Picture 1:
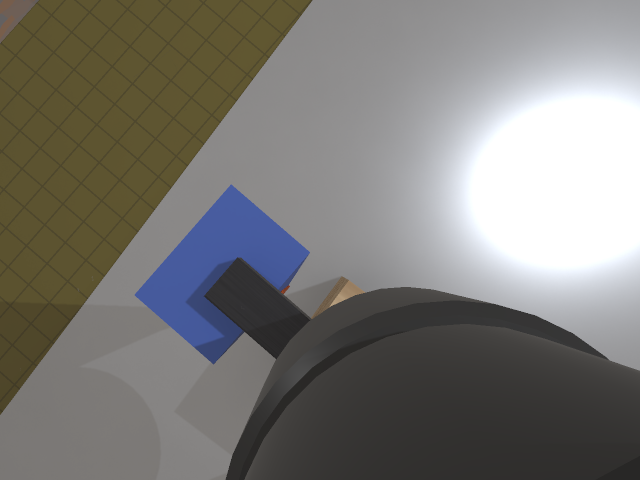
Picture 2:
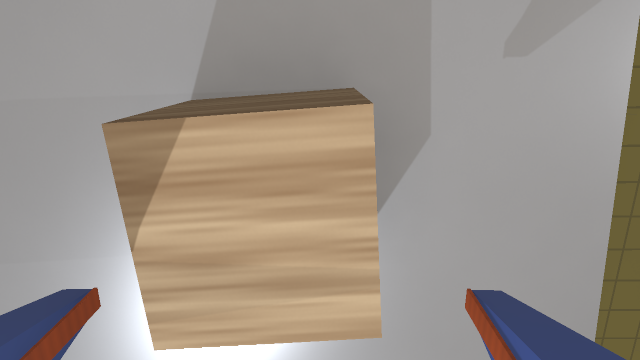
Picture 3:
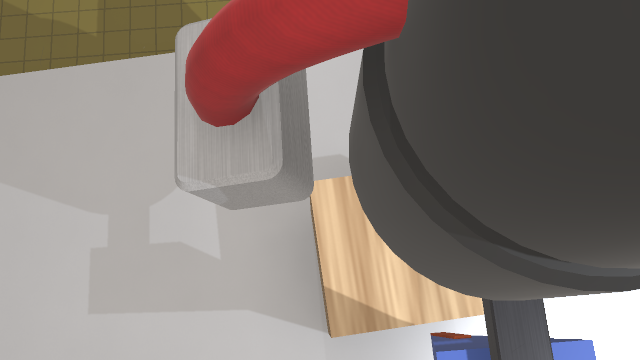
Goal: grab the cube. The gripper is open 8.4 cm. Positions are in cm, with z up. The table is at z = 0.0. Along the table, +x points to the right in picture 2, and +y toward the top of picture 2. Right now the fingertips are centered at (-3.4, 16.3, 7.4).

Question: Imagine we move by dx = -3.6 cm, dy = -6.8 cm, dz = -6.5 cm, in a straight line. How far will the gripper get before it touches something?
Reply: All the way
